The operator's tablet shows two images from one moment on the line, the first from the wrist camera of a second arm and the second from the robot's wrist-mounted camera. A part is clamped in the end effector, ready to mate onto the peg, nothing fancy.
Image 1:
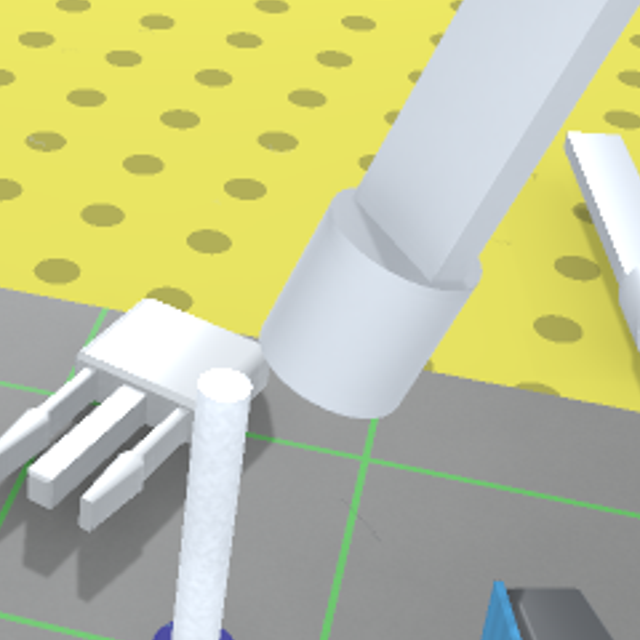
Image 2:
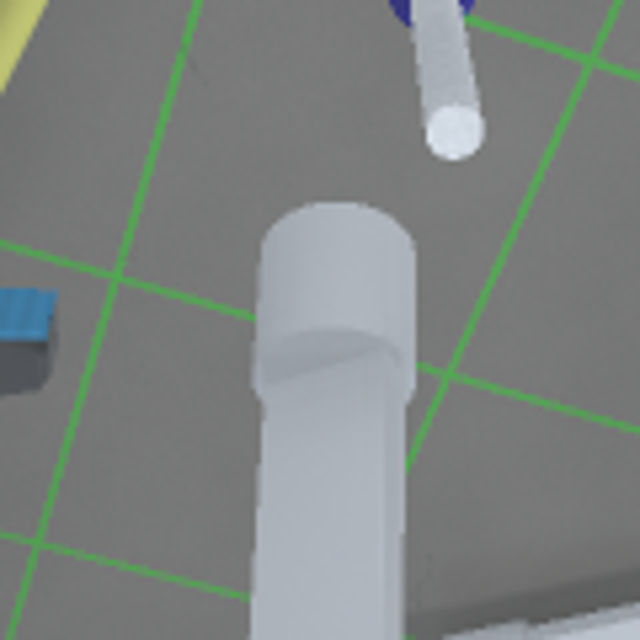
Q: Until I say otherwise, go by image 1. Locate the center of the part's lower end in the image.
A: [329, 367]

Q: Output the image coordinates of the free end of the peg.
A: [224, 385]

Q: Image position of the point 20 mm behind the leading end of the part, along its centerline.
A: [444, 175]

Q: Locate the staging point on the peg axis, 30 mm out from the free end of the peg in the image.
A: [258, 94]

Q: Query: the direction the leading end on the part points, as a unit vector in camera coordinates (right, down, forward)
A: [-0.35, 0.73, 0.59]

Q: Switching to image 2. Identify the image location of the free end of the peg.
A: [454, 132]

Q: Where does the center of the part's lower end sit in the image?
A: [338, 255]

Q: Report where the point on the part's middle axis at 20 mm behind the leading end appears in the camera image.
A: [332, 441]

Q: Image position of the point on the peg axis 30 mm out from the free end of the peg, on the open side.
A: [481, 302]

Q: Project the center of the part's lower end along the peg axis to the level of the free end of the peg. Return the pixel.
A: [337, 203]

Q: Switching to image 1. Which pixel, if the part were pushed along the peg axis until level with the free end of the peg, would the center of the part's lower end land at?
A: [314, 456]

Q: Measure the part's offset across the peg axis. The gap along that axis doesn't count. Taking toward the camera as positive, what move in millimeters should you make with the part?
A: -8.6 mm

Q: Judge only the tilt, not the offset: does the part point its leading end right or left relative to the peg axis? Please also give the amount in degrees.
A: 18 degrees left

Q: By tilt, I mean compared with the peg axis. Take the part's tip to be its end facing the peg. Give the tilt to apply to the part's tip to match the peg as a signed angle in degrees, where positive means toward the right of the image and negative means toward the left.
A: +18°

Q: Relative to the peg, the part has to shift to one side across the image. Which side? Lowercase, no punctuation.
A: left

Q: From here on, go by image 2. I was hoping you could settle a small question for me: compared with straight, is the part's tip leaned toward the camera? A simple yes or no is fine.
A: Yes

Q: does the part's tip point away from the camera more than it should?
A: no
